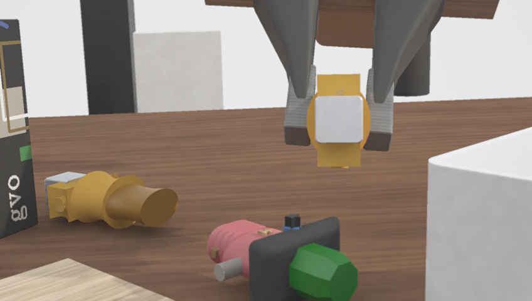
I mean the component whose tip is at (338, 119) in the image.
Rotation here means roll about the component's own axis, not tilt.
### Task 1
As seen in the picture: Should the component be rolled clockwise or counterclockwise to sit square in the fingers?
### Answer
clockwise

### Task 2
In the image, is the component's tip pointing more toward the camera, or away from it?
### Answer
toward
